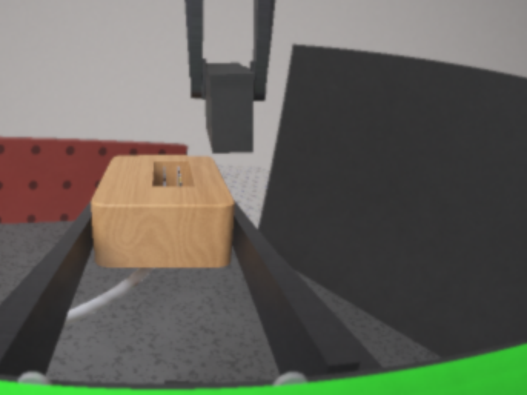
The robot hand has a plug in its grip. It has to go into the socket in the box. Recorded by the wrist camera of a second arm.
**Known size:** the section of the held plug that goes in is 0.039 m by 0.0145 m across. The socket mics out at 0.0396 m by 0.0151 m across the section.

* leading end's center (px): [227, 138]
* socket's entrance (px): [172, 172]
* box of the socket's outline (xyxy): [151, 161, 195, 186]
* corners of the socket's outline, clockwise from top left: [154, 161], [188, 161], [195, 186], [151, 186]
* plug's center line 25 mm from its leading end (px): [225, 75]
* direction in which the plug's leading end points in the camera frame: [0.06, 0.92, 0.38]
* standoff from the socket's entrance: 13.5 mm
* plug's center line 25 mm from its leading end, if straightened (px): [228, 74]
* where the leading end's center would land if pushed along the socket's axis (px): [225, 172]
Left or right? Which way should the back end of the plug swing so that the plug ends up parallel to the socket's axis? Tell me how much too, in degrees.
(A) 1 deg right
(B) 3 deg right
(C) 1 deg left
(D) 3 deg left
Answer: B
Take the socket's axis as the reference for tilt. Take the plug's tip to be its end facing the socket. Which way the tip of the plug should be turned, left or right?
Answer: It should be turned to the left.
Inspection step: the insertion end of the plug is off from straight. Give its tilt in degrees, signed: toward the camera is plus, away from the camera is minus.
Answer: -5°
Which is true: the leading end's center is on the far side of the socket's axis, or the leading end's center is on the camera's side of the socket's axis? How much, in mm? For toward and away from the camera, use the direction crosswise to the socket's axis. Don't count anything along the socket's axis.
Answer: Can't tell exactly from this view: probably between 6.0 mm to the camera's side and 4.0 mm to the far side. I'd look again from closer, or from another side.
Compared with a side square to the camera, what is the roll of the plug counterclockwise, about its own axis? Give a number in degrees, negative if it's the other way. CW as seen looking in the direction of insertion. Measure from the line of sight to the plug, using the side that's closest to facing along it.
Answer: 6
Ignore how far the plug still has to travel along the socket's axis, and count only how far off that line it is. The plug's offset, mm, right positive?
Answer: 21.2 mm
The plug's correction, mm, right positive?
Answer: -21.2 mm
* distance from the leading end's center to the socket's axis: 21.4 mm
